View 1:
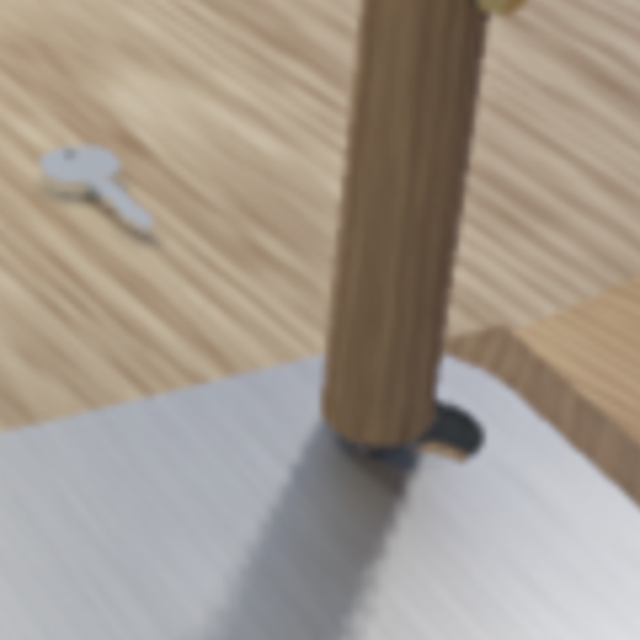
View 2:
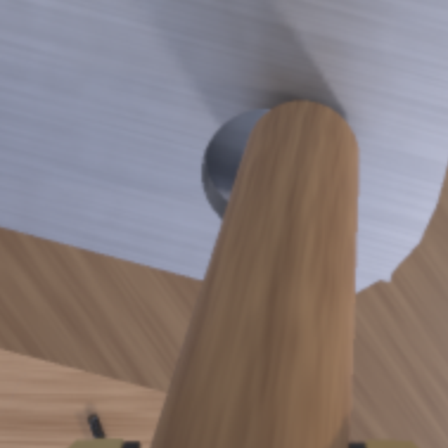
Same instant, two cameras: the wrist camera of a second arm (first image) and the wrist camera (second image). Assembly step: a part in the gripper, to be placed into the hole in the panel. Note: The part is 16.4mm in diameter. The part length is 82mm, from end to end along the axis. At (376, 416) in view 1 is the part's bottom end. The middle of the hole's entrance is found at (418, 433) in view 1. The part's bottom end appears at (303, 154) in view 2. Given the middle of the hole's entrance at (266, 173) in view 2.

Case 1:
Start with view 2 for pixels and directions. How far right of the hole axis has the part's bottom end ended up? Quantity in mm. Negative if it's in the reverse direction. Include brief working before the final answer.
Tip at (303, 154), hole at (266, 173)
Gap along the axis ≈ 1.6 mm
Pushed straight in, it lands at (302, 150)
Its miss has a component of 35.9 px right
Scale that way ≈ 6.86 px/mm
Offset = 35.9 / 6.86 = 5.2 mm
Final answer: 5.2

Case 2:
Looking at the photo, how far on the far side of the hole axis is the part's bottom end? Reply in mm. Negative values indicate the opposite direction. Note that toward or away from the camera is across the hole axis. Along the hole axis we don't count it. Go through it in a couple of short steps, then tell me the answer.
View 2: tip at (303, 154), hole at (266, 173)
View 1: tip at (376, 416), hole at (418, 433)
Let g be the gap along the axis, d the offset away from view 2's camera, and s the offset to the right in view 2
s ≈ 5.2 mm
In view 2 it looks -2.9 mm out along the axis: 0.37 g + 0.93 d - 0.04 s = -2.9
In view 1 it looks 2.0 mm out along the axis: 0.85 g + 0.38 d + 0.38 s = 2.0
Solving: g = 1.6 mm, d = -3.5 mm
Final answer: -3.5

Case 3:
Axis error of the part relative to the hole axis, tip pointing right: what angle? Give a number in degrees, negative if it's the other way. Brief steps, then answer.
Tip at (303, 154)
50 mm back along its center line: (269, 349)
If it were straight, that would be at (307, 343)
The difference has a component of 38.3 px left
At about 10.27 px/mm, that's 38.3 / 10.27 = 3.7 mm
Its rear end leans asin(3.7 / 50) = 4° that way, so its tip points right
Final answer: 4
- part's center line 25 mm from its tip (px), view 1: (394, 264)
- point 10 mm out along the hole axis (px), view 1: (422, 372)
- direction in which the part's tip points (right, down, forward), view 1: [-0.08, 0.76, 0.64]
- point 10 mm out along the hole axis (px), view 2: (264, 201)
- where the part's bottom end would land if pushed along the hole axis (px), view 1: (375, 426)

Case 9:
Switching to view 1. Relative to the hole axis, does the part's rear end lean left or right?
right

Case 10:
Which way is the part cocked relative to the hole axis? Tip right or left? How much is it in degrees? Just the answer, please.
4° left
